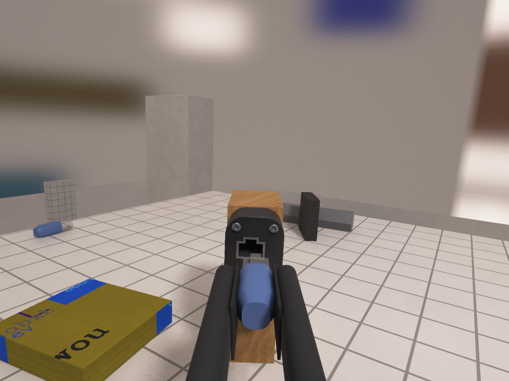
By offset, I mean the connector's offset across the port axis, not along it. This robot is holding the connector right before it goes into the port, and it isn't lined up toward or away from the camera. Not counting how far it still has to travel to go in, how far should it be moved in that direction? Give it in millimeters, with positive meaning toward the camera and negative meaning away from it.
+2.2 mm
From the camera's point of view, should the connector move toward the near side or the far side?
Toward the near side.
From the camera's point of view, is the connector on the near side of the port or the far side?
The far side.
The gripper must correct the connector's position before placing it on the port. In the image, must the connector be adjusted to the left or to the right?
To the left
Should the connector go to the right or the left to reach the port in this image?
The left
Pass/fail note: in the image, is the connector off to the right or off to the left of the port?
Off to the right
